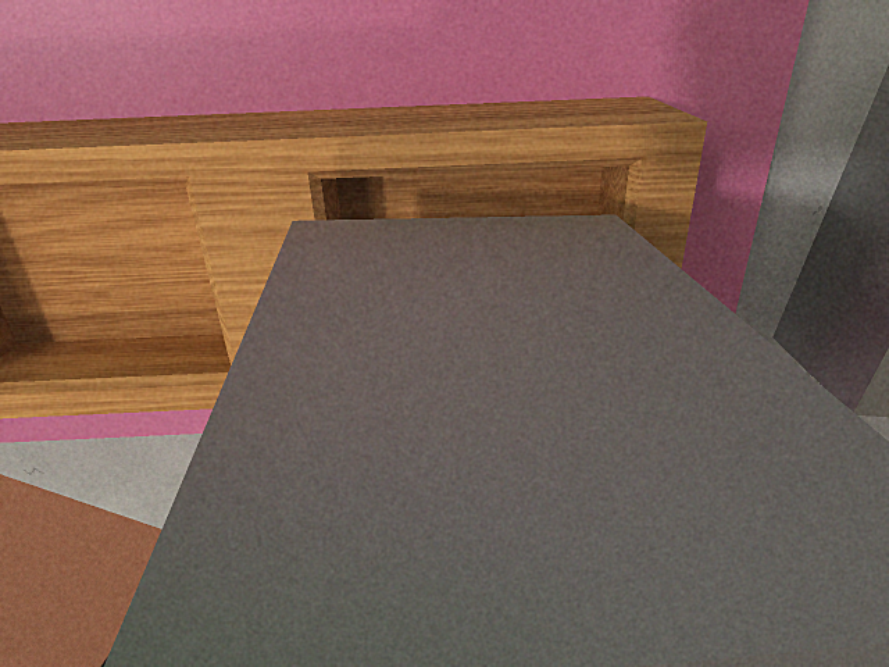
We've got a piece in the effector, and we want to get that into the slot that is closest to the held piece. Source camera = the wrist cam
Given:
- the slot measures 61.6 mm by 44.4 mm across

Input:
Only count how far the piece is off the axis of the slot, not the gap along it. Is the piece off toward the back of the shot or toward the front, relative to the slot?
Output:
Toward the back
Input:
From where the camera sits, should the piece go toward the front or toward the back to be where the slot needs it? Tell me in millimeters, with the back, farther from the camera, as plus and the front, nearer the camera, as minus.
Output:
-1.8 mm
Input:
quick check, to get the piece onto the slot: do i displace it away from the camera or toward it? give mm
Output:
toward the camera, 1.8 mm
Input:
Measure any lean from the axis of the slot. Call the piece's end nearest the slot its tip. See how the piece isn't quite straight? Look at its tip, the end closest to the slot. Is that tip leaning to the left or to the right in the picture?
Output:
Left
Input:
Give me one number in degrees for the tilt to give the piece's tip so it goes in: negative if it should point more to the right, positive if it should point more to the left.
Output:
-4.0°
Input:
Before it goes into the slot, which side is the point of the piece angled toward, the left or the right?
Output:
It's angled toward the left.
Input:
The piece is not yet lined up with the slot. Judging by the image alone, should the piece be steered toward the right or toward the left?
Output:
Toward the right
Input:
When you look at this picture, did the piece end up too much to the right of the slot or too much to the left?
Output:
left
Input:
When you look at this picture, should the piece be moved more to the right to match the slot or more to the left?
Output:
right
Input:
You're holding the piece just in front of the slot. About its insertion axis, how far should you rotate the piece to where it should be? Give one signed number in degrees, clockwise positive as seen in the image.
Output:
-2.7°
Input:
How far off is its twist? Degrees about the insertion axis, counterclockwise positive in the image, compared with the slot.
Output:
-2.7
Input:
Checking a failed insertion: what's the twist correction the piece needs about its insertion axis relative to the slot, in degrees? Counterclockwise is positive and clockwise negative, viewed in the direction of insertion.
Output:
2.7°
